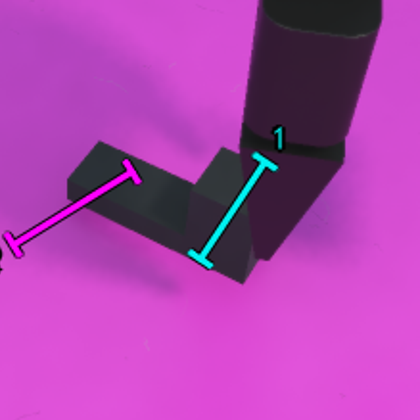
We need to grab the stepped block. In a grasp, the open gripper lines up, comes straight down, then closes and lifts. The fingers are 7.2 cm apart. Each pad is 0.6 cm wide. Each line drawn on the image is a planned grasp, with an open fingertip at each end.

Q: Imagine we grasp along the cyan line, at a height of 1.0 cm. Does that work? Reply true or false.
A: true
